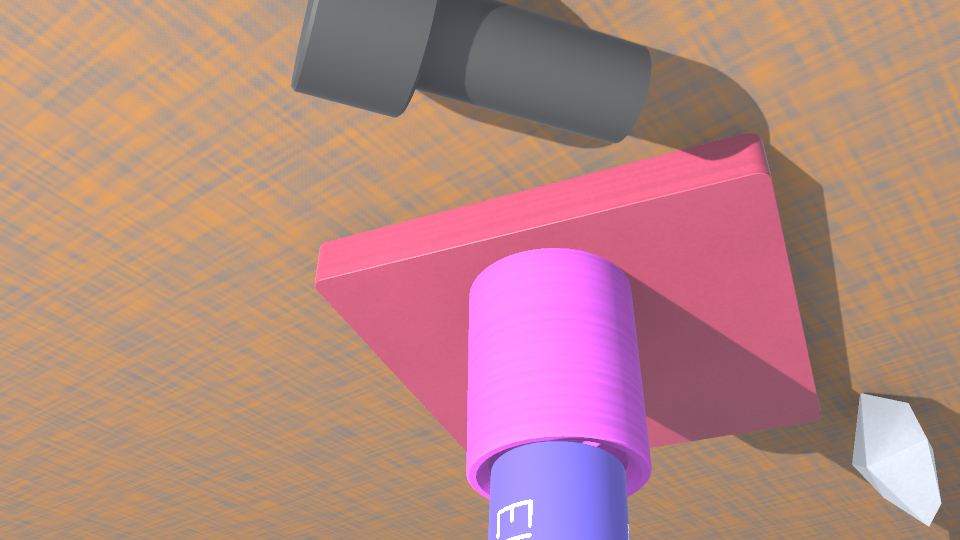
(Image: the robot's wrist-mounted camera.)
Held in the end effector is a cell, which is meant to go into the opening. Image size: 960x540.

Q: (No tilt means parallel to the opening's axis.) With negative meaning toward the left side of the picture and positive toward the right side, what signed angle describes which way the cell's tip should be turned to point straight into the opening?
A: -2°
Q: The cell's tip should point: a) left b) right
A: a
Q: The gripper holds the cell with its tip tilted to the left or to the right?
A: The tip is tilted to the right.
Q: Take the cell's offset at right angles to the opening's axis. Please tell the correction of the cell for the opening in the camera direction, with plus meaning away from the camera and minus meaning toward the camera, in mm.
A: +7.3 mm
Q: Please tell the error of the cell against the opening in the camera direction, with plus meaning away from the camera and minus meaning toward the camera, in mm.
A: -7.3 mm
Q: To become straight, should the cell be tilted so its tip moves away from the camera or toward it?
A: It should be tilted so its tip moves toward the camera.
